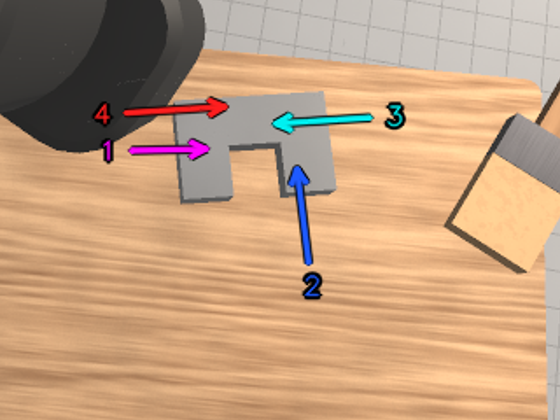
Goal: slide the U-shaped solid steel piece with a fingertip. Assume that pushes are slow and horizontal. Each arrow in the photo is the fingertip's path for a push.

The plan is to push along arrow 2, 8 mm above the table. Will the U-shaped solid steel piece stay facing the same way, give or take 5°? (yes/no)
no
